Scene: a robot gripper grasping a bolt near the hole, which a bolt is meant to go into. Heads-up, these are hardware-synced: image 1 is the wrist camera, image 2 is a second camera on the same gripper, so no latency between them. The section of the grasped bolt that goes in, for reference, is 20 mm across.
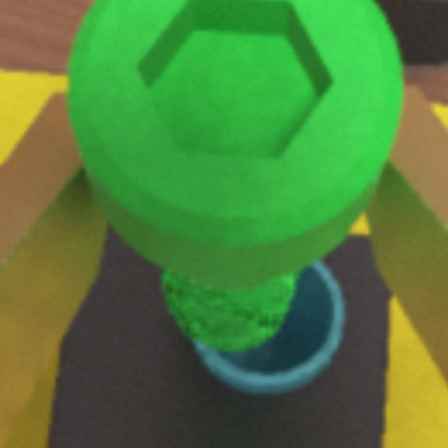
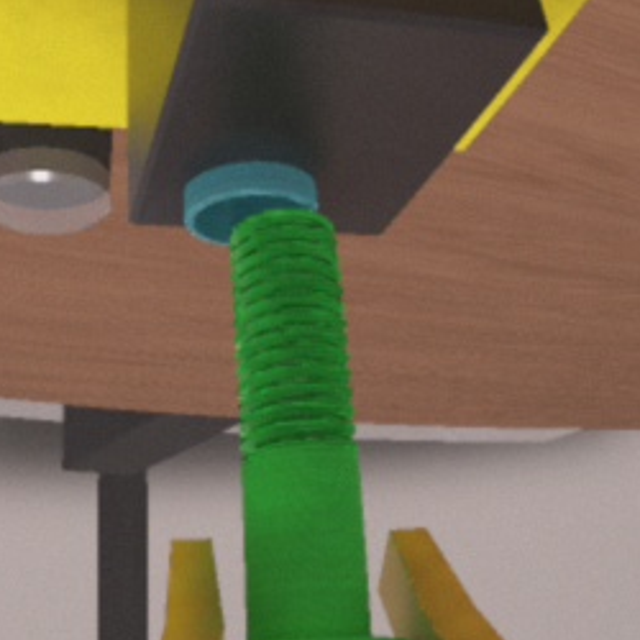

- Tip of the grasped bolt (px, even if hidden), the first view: (228, 291)
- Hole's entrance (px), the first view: (267, 310)
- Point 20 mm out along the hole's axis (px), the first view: (269, 267)
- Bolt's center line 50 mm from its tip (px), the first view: (231, 203)
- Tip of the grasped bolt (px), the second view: (282, 233)
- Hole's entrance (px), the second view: (251, 220)
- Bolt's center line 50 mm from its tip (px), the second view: (302, 500)
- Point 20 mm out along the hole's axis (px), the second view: (257, 326)
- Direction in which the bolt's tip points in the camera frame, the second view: [0.02, -0.84, 0.55]
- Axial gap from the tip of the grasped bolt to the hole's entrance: 1 mm
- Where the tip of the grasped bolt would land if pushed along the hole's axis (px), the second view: (281, 227)
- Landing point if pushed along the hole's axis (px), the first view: (229, 293)
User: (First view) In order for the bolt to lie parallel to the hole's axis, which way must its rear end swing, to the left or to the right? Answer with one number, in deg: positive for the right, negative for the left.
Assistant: -1
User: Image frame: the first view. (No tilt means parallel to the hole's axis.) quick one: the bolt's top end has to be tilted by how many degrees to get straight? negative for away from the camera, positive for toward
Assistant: -7°
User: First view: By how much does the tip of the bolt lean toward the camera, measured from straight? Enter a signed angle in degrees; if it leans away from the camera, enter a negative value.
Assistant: -7°
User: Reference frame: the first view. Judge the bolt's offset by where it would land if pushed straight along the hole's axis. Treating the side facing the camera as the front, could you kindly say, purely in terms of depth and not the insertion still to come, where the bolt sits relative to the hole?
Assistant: Behind it
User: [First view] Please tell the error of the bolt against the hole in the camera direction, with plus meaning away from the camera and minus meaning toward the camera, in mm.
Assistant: +3 mm
